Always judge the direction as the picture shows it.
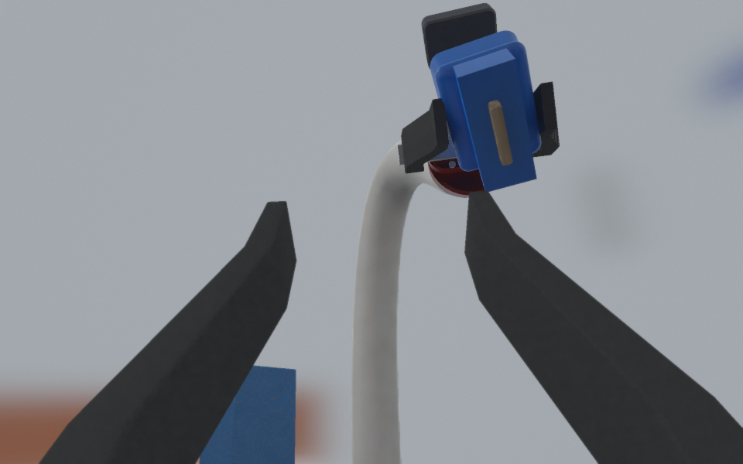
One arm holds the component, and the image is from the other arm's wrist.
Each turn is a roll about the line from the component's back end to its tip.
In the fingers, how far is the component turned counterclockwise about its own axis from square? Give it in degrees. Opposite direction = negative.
10
